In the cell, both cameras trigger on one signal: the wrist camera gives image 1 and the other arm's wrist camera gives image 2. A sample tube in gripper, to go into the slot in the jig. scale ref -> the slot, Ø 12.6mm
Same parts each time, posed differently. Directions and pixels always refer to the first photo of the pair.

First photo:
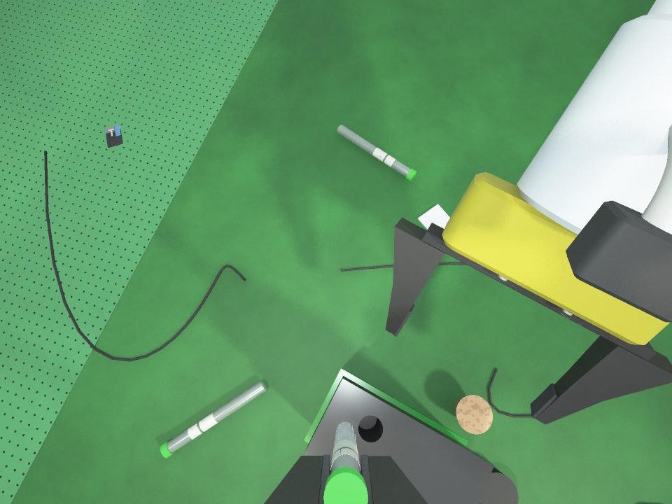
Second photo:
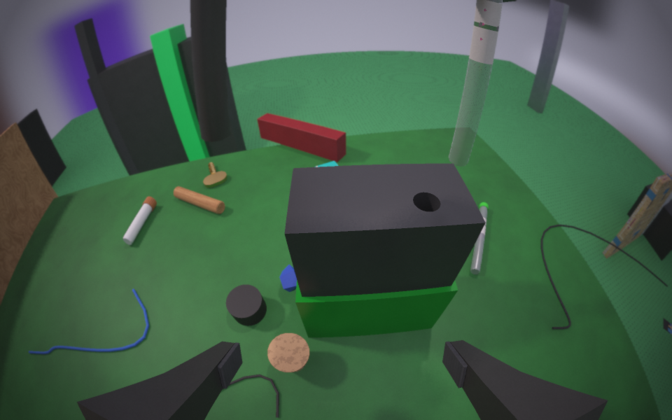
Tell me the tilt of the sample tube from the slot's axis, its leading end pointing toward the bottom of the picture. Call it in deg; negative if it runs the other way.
0

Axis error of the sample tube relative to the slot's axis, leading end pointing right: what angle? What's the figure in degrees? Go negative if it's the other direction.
0

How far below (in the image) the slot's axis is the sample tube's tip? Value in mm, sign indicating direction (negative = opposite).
-1.6

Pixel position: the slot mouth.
(370, 428)

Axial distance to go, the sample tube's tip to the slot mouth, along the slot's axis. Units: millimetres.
18.5 mm

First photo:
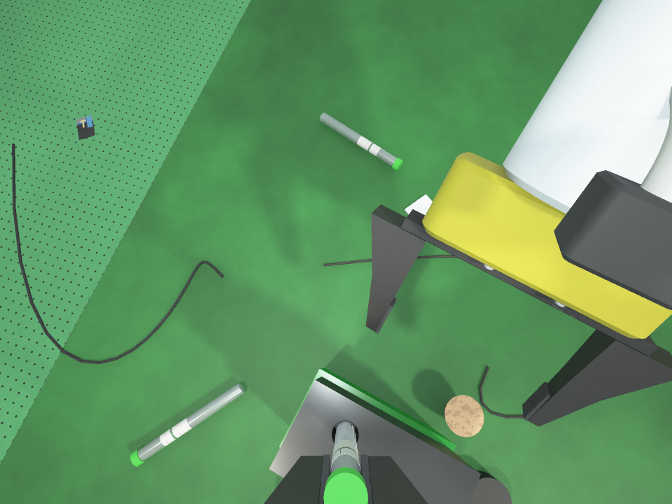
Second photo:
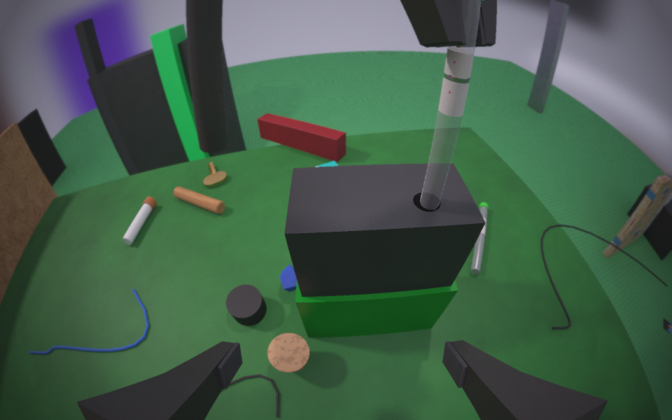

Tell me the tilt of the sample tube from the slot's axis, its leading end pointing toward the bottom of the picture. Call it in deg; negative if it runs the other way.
0

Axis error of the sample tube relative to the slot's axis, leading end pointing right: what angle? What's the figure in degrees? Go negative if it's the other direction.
0

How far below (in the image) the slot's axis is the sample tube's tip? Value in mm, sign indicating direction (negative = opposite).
-1.6

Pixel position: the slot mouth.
(345, 434)

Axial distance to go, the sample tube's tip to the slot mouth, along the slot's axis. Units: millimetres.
0.2 mm
